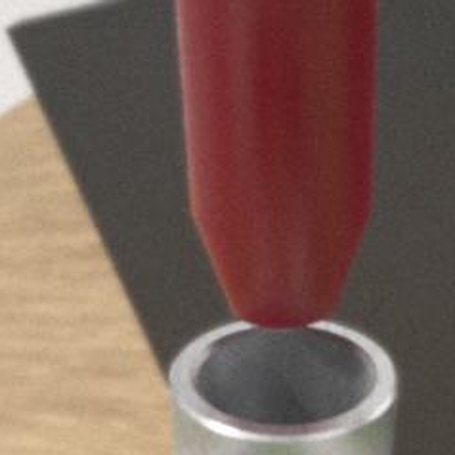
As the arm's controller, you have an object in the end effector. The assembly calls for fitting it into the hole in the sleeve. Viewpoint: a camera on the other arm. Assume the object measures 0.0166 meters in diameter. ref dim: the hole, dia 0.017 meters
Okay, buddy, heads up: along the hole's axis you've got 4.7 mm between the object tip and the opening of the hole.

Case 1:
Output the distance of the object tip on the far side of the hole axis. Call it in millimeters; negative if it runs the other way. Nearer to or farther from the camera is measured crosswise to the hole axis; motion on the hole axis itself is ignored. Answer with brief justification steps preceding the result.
Tip at (283, 307), hole at (283, 371)
Gap along the axis ≈ 4.7 mm
Pushed straight in, it lands at (283, 348)
Its miss has a component of 22.5 px further from the camera
Scale that way ≈ 5.3 px/mm
Offset = 22.5 / 5.3 = 4.2 mm
Final answer: +4.2
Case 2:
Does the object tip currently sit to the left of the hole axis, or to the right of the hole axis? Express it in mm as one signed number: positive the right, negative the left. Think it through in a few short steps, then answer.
Tip at (283, 307), hole at (283, 371)
Gap along the axis ≈ 4.7 mm
Pushed straight in, it lands at (283, 348)
Its miss has a component of 0.2 px to the left
Scale that way ≈ 10.11 px/mm
Offset = 0.2 / 10.11 = 0.0 mm
Final answer: 0.0
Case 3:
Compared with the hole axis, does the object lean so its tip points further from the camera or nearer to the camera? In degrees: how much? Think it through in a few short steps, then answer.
If it were straight, the object would be seen about 62° from end-on
It's seen about 67° from end-on
Its back end leans 67 - 62 = 5° further from the camera, so its tip points nearer to the camera
Final answer: Nearer, 5°
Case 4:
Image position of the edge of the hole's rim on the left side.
(196, 370)
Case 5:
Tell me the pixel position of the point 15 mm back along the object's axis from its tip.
(280, 150)
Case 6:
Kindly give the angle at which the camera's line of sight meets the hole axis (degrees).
58°
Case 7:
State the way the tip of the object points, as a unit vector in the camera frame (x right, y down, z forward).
[0.04, 0.85, 0.53]
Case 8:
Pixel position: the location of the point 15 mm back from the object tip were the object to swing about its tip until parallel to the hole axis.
(285, 155)
